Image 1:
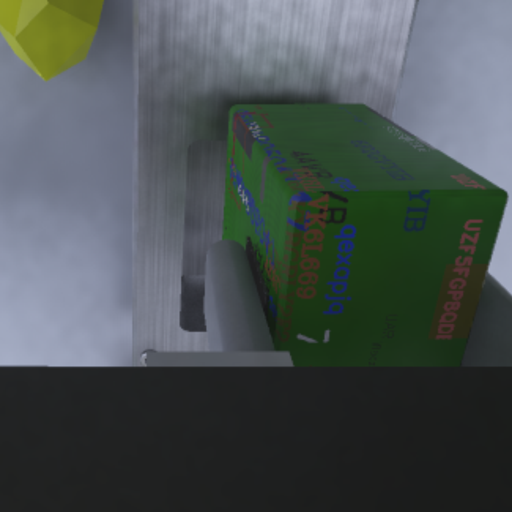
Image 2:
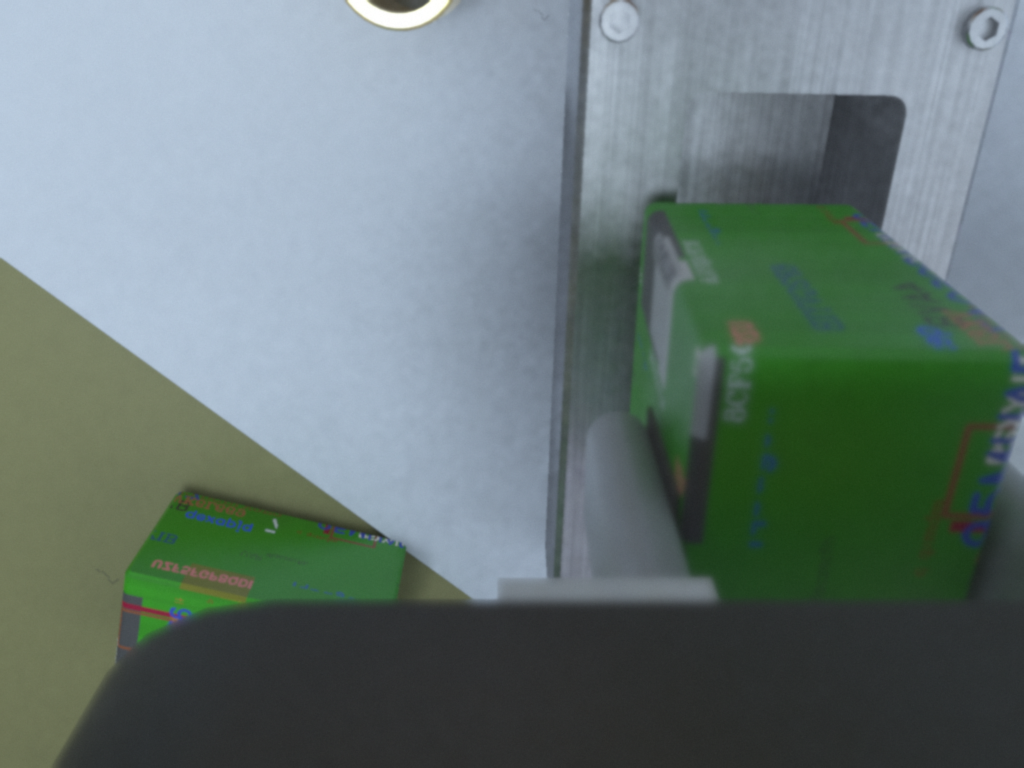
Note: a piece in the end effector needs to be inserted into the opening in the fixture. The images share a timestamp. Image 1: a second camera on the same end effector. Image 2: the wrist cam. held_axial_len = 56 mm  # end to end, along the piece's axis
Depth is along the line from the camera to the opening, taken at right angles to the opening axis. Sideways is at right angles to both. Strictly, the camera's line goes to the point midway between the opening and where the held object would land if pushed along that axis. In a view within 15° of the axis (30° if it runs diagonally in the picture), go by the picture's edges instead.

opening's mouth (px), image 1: (245, 244)
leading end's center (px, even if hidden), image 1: (286, 215)
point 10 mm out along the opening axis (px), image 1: (251, 262)
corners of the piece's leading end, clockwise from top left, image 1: (232, 107), (362, 106), (331, 306), (220, 309)
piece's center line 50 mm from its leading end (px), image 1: (358, 333)
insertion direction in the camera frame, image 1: [0.00, -0.43, 0.90]
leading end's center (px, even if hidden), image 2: (728, 369)
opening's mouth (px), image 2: (770, 275)
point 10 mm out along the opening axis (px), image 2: (787, 295)
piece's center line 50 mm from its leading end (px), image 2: (808, 554)
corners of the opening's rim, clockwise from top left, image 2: (688, 91), (910, 95), (838, 429), (652, 426)
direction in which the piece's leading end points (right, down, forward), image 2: [0.04, -0.45, 0.89]
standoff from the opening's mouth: 10 mm
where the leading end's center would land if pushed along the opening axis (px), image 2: (715, 347)
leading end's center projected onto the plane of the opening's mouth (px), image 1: (279, 200)
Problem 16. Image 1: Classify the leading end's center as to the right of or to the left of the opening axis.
right
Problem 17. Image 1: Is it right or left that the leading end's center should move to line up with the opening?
left
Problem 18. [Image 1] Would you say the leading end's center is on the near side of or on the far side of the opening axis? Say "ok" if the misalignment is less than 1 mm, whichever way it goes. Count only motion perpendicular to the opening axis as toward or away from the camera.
near side
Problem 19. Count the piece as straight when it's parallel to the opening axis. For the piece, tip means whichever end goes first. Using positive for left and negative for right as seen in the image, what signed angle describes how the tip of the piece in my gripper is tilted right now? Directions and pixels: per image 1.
3°
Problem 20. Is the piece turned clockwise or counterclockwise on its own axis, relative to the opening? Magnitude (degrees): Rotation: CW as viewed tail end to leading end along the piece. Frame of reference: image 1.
counterclockwise, 1°
